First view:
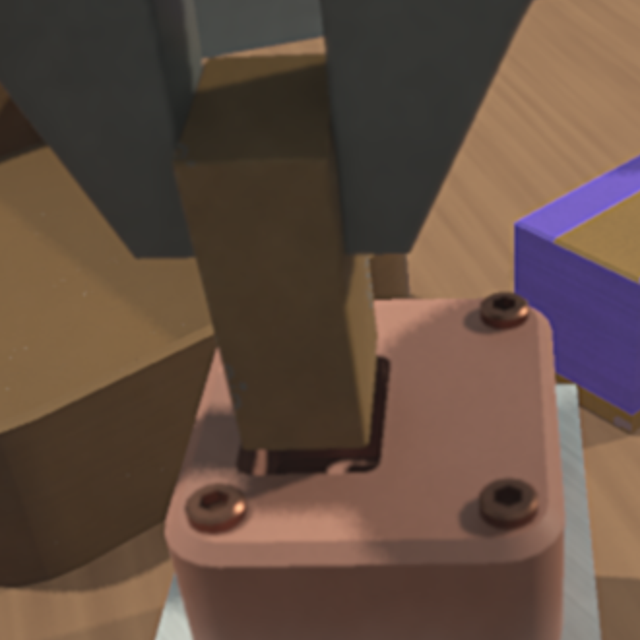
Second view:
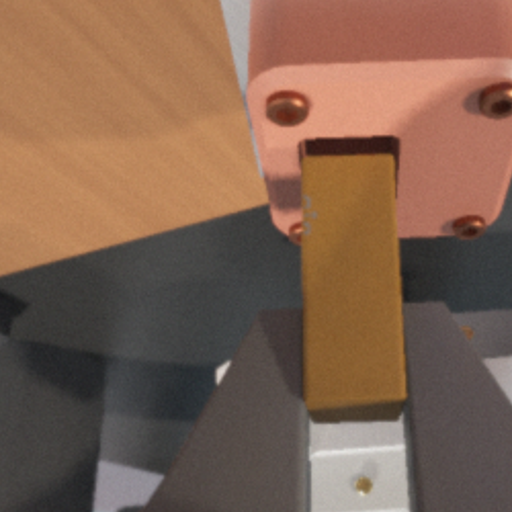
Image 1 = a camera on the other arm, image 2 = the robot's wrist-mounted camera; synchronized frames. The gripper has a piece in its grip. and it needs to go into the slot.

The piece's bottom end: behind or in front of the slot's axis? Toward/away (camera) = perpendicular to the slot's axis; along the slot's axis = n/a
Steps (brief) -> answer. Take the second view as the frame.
The second view: tip at (348, 185), slot at (350, 176)
The first view: tip at (313, 389), slot at (317, 411)
Let g be the gap along the axis, d the offset away from the second view's camera, and s the offset to the right in the second view
s ≈ -0.3 mm
In the second view it looks 1.2 mm out along the axis: 0.82 g + 0.57 d = 1.2
In the first view it looks 2.5 mm out along the axis: 0.78 g - 0.61 d - 0.12 s = 2.5
Solving: g = 2.3 mm, d = -1.1 mm
=> In front

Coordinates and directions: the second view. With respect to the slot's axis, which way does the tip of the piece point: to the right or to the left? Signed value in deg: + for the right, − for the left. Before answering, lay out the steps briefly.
Tip at (348, 185)
30 mm back along its center line: (354, 379)
If it were straight, that would be at (355, 372)
The difference has a component of 1.8 px to the left
At about 7.35 px/mm, that's 1.8 / 7.35 = 0.2 mm
Its back end leans asin(0.2 / 30) = 0° that way
=> 0

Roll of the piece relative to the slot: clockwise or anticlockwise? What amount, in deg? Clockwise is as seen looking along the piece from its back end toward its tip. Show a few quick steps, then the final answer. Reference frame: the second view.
Across its tip, its midline runs from (306, 186) to (391, 183)
Matched to the slot, that would run from (306, 186) to (391, 183)
So it's rolled about 0°
=> 0°

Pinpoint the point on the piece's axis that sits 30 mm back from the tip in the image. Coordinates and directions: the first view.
(270, 148)

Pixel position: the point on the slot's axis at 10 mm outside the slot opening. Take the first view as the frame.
(306, 335)

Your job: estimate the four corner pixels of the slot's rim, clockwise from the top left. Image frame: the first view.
(261, 357), (392, 354), (380, 473), (232, 475)

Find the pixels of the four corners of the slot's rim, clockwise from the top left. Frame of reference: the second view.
(296, 138), (401, 134), (396, 209), (306, 212)

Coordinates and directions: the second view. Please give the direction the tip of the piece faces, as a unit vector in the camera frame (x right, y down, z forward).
[-0.03, -0.94, 0.33]

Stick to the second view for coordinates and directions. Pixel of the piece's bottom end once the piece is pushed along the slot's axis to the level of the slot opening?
(348, 172)

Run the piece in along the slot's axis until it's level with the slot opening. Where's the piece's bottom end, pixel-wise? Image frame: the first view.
(315, 405)

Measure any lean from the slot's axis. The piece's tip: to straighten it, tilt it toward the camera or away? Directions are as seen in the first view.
Toward, by 6°.

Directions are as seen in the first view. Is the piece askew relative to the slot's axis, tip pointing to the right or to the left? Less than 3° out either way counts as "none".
none

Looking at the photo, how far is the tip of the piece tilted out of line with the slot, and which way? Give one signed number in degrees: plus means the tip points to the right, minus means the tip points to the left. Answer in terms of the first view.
2°
